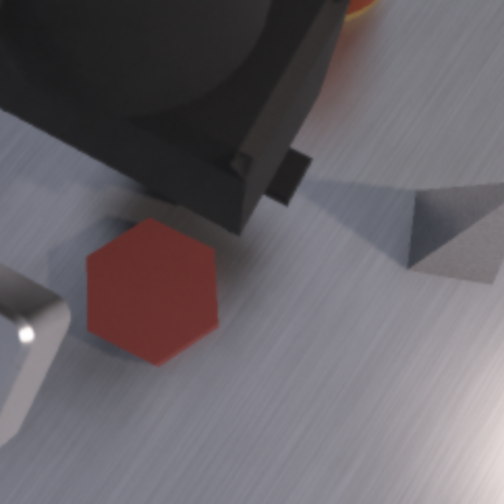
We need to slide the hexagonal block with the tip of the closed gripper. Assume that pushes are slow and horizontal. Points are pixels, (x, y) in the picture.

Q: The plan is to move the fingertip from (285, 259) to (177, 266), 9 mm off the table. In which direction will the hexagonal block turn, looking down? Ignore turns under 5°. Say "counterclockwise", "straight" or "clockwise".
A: counterclockwise
